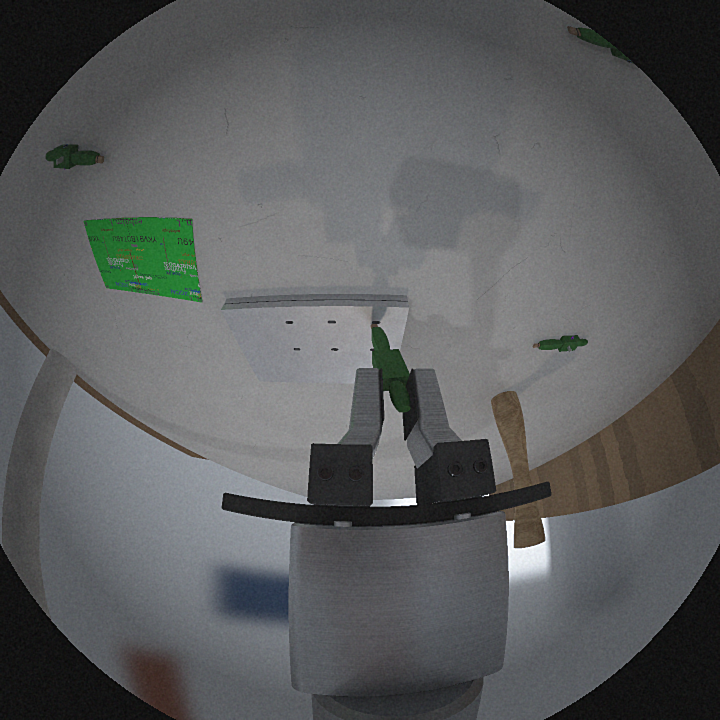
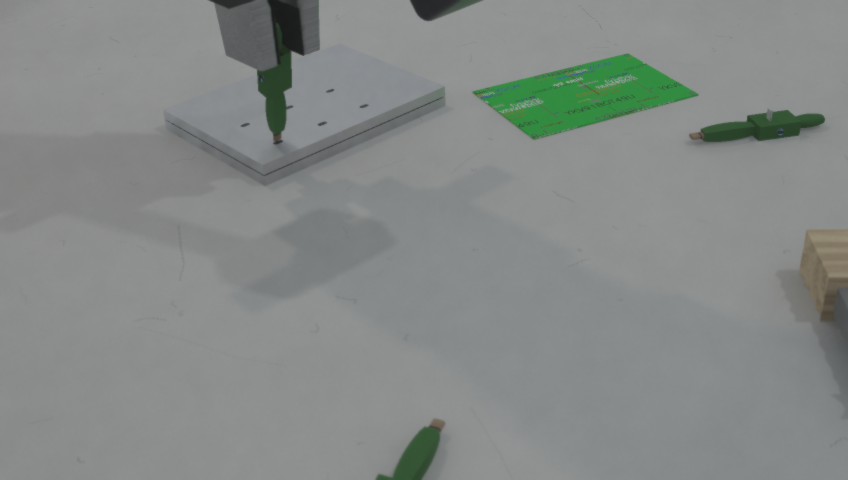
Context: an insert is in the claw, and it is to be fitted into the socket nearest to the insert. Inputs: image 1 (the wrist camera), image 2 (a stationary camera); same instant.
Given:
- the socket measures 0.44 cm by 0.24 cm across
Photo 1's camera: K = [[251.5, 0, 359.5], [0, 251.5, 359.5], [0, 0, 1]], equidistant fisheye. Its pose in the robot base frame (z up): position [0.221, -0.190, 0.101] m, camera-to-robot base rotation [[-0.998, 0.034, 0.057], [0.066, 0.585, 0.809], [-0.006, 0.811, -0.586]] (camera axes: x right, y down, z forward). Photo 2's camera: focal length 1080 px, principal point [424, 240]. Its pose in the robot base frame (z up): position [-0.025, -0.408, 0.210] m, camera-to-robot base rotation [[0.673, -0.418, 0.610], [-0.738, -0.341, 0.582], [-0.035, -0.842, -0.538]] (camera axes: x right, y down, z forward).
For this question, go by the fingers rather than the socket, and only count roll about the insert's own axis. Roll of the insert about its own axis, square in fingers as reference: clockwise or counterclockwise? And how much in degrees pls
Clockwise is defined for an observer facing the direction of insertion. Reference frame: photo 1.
Unclear from this view: somewhere between 7 degrees clockwise and 27 degrees counterclockwise. A closer look or another angle would help.
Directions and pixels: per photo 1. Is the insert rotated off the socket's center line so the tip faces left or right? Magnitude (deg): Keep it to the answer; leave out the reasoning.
9 degrees left
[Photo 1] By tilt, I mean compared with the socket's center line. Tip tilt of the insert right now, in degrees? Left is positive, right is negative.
+9°
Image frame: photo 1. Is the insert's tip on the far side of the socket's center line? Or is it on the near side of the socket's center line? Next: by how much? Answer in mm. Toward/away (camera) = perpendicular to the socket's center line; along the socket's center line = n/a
1.6 mm to the far side
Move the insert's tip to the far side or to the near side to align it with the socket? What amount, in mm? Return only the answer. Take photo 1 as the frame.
1.6 mm to the near side
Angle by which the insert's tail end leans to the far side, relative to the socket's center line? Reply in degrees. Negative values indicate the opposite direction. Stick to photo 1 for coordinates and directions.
-17
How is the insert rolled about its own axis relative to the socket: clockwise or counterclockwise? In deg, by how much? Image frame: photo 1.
Unclear from this view: probably between 26 degrees clockwise and 8 degrees counterclockwise. A closer look or another angle would help.
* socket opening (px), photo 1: [376, 322]
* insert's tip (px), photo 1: [373, 325]
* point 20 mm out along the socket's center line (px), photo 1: [377, 353]
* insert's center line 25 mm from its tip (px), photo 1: [384, 352]
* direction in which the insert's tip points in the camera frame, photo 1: [-0.13, -0.59, 0.80]
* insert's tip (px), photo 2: [277, 138]
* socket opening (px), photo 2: [278, 142]
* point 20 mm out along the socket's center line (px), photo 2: [272, 97]
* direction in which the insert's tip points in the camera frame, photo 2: [-0.07, 0.63, 0.77]
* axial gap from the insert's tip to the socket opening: 0.6 mm
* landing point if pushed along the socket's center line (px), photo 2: [277, 140]
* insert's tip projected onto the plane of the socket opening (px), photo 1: [373, 324]
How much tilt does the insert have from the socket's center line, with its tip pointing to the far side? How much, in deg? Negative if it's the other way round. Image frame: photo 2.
19
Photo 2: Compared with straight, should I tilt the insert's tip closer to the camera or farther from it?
Closer to the camera.
